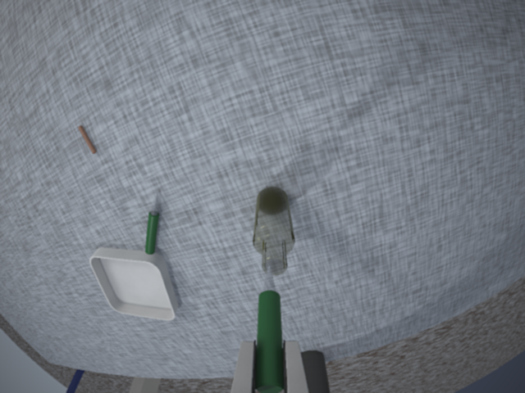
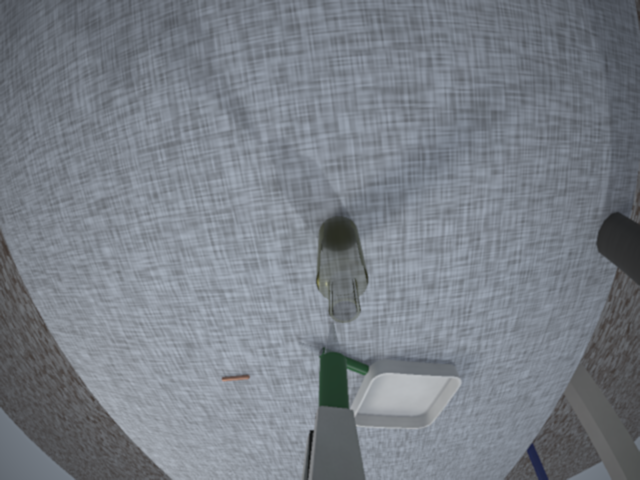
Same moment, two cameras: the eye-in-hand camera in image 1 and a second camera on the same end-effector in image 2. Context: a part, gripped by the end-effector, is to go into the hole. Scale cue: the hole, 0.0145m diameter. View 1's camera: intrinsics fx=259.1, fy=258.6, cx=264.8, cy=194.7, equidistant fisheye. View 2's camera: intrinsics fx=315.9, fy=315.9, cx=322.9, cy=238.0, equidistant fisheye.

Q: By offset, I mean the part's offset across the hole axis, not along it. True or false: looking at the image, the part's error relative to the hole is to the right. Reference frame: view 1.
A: False
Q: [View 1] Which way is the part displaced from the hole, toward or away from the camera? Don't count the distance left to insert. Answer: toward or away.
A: toward
